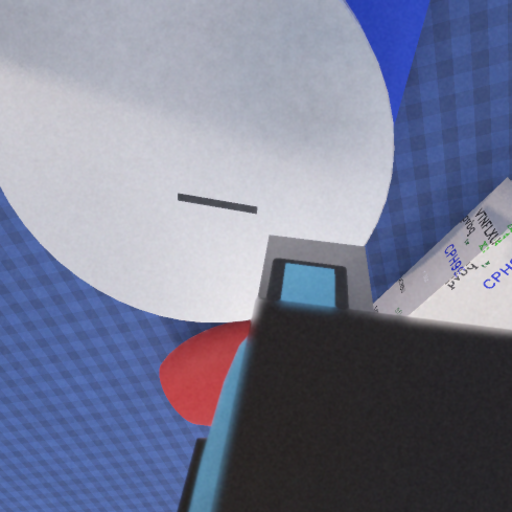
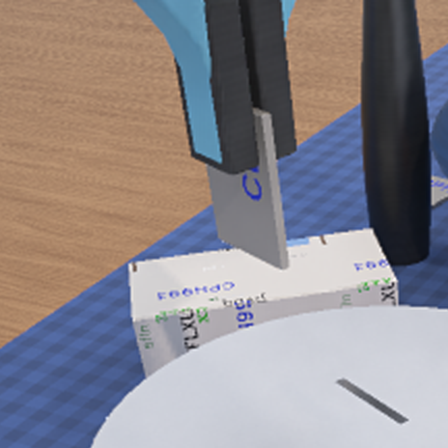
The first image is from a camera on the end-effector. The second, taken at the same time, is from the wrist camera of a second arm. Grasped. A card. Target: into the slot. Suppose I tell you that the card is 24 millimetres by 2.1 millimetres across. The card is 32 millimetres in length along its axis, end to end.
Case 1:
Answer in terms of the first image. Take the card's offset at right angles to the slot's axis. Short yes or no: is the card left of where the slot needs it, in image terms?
No
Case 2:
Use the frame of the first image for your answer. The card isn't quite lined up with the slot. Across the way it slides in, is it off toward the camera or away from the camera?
toward
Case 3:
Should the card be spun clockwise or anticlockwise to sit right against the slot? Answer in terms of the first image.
clockwise
